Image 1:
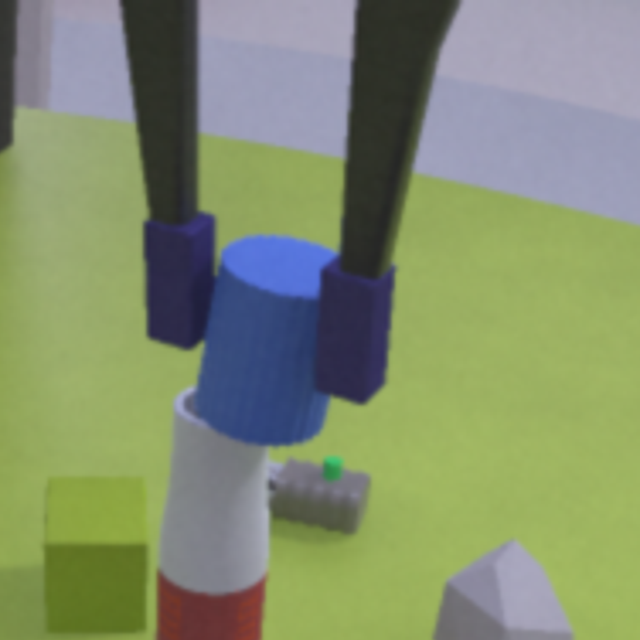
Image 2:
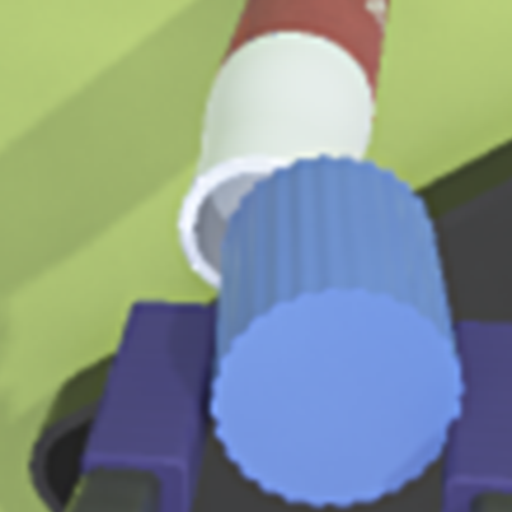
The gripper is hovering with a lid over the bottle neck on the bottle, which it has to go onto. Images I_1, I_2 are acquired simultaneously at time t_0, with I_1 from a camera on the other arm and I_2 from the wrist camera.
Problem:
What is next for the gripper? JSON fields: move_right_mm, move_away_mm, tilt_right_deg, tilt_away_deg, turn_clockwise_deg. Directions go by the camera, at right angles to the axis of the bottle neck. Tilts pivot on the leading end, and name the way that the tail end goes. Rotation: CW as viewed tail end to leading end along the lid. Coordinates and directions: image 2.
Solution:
{"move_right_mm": -8.2, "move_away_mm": 0.2, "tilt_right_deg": -6, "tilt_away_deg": 1, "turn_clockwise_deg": 0}
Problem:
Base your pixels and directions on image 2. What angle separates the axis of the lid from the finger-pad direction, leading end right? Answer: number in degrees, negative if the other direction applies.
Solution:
-7
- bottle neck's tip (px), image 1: (223, 404)
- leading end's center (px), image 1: (259, 410)
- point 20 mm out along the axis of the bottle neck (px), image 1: (230, 307)
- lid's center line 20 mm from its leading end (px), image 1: (279, 316)
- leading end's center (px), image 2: (328, 250)
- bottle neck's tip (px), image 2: (259, 231)
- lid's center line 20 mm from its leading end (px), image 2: (334, 343)
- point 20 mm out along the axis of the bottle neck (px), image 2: (235, 321)
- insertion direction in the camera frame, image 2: [-0.01, -0.27, 0.96]
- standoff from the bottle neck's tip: 2 mm
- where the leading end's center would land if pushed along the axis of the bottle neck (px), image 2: (329, 243)
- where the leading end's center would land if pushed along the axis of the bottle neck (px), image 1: (258, 418)
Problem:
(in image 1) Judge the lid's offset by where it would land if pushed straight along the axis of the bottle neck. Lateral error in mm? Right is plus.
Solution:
7 mm
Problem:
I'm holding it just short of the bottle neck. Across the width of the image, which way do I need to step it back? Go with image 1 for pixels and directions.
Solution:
To the left.
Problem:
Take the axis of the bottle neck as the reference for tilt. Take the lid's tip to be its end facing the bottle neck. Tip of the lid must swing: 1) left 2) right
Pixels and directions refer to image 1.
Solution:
2
